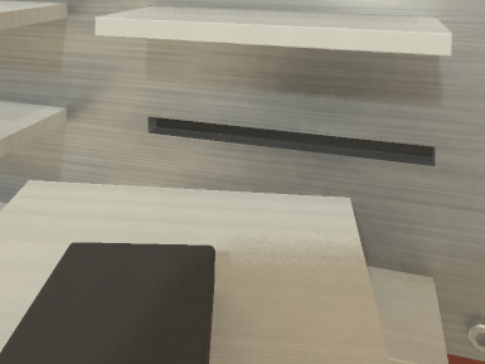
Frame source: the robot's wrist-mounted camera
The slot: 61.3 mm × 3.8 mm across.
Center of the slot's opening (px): x=279, y=139
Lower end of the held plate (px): x=185, y=196
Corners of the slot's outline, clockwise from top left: x=147, y=116, x=435, y=146, x=435, y=166, x=147, y=133
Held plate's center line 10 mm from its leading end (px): x=174, y=231
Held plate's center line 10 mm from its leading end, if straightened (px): x=162, y=224
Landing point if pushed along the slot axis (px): x=212, y=163
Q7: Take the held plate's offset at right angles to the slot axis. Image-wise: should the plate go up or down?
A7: Up
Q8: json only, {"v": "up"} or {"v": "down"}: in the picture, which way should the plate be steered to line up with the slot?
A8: {"v": "up"}
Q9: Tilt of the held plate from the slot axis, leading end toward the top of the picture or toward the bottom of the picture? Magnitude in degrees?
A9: Up, 6°
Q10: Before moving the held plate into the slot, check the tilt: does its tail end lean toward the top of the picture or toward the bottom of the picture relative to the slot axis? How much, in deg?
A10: Down, 6°
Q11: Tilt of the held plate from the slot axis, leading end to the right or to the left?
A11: Left
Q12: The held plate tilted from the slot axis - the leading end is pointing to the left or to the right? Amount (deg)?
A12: Left, 11°
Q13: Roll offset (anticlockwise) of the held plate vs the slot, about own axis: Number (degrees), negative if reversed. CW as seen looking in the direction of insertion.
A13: -1
